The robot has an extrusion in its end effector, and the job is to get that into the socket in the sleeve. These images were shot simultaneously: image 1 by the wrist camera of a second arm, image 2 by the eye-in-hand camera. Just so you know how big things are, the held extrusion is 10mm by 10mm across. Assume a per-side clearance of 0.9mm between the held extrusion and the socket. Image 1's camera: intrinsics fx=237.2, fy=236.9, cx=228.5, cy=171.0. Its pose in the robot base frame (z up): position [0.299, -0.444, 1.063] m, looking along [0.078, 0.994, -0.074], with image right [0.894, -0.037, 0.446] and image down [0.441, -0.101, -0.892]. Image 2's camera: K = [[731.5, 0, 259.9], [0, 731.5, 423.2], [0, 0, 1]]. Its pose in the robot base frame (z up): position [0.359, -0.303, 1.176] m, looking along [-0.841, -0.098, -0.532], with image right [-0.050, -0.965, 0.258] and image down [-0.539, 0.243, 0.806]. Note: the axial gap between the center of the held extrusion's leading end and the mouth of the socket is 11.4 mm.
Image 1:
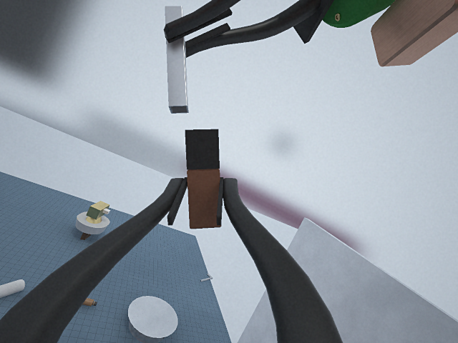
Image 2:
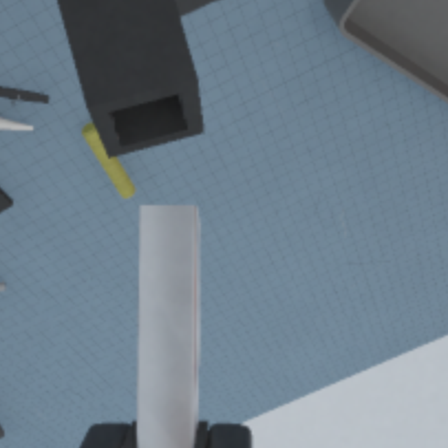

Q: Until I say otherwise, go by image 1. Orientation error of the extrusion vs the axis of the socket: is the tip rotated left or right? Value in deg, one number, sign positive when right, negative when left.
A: 0
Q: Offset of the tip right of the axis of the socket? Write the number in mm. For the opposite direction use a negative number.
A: -12.1
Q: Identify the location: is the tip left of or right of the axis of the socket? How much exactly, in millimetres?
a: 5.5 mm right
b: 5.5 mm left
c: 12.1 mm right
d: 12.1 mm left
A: d
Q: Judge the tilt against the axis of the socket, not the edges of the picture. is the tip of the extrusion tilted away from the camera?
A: no
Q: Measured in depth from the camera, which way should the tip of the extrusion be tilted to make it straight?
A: Away from the camera
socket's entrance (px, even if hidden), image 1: [202, 130]
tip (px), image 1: [179, 109]
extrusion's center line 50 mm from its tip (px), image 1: [175, 28]
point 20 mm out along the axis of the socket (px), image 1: [200, 93]
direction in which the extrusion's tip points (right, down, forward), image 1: [0.07, 0.99, -0.15]
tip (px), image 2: [170, 215]
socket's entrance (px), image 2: [150, 121]
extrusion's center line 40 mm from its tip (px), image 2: [168, 438]
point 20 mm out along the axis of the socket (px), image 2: [182, 236]
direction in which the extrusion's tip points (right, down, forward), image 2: [0.00, -1.00, 0.06]
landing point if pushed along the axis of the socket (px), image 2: [154, 155]
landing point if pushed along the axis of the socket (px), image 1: [180, 130]
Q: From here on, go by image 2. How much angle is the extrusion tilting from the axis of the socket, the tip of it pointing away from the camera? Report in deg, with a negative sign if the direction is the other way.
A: -1
